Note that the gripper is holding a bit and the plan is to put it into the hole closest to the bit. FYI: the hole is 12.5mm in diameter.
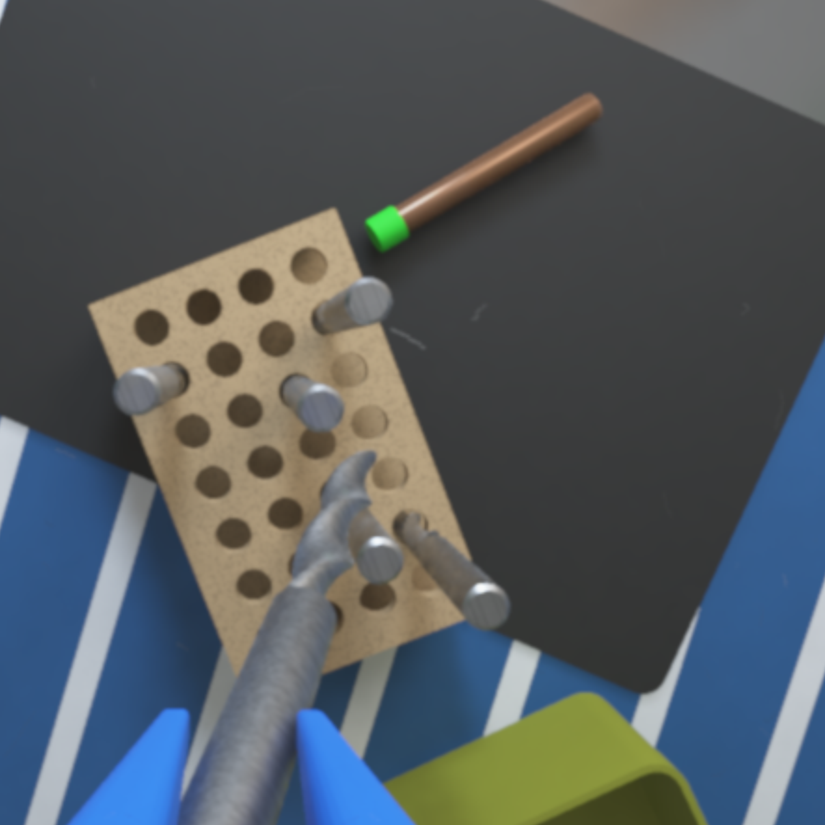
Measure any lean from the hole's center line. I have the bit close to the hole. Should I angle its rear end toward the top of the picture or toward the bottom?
Top
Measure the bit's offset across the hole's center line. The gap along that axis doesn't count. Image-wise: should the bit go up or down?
Down
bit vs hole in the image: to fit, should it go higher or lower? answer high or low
low
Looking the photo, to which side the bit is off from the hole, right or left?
Right
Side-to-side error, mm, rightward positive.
2 mm
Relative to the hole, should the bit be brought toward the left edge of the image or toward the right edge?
It should be brought toward the left edge.
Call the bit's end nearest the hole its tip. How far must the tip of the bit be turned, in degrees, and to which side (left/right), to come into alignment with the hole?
15 degrees, left
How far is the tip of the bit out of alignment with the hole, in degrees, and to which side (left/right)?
15 degrees, right
